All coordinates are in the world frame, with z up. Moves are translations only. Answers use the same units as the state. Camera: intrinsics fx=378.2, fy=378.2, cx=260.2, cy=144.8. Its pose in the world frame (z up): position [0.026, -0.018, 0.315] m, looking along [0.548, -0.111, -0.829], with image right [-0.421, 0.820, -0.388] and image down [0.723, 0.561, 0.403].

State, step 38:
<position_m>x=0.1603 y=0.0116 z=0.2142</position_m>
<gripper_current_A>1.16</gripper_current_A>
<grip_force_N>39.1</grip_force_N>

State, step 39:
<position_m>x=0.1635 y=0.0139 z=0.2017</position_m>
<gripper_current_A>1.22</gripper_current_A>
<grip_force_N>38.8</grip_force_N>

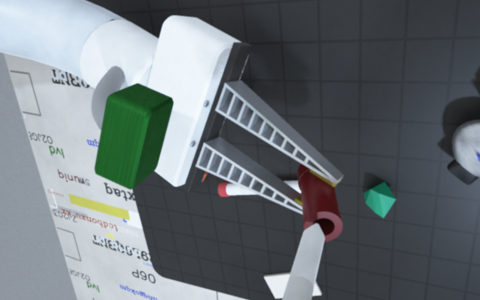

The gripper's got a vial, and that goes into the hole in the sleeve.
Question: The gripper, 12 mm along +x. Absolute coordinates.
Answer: x=0.1755 y=0.0139 z=0.2017
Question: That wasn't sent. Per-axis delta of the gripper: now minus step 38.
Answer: x=0.0032 y=0.0023 z=-0.0125
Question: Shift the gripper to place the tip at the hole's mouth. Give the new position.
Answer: x=0.1649 y=0.0181 z=0.1975
